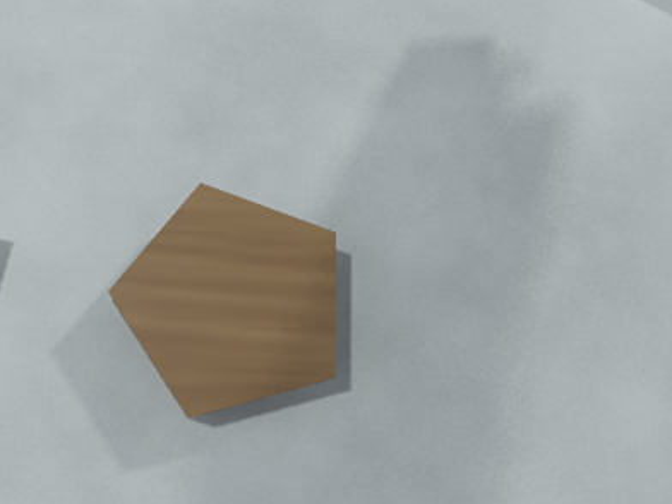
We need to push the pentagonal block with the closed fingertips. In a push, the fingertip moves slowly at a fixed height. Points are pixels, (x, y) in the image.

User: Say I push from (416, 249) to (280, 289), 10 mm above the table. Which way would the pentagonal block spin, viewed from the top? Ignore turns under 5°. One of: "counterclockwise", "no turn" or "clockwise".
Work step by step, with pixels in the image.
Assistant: In the image, it goes mostly left.
The center of mass is at (231, 303).
The push's line passes through the center of mass.
Pushing left, through the center of mass, slides it with almost no turn.
Answer: no turn
